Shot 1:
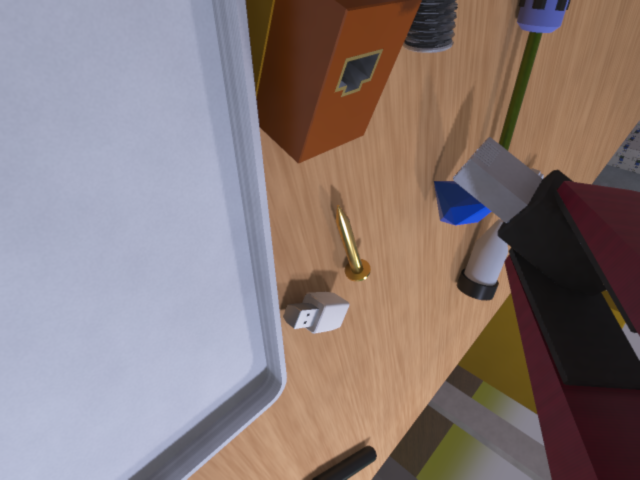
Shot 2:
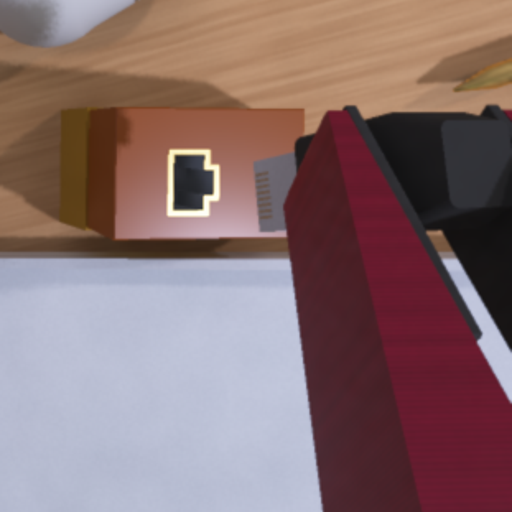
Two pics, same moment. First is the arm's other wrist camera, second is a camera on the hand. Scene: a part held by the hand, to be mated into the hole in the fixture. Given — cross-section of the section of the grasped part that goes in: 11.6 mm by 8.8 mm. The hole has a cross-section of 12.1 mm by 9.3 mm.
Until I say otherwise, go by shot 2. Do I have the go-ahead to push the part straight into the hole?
No. Swing the part's back end 11.4 deg toward the bottom of the picture and 5.3 deg toward the viewer, pivoting on its tip. Then guide it straight in.
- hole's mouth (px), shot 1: (359, 70)
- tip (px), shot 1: (470, 157)
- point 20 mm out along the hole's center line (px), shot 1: (419, 118)
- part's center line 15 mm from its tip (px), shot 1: (525, 201)
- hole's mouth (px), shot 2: (188, 182)
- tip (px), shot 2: (272, 196)
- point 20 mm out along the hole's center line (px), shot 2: (232, 189)
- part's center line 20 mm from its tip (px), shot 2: (362, 182)
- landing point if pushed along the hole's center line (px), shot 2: (187, 182)
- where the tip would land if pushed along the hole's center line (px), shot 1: (359, 69)
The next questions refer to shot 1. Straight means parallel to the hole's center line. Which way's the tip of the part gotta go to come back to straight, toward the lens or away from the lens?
Away
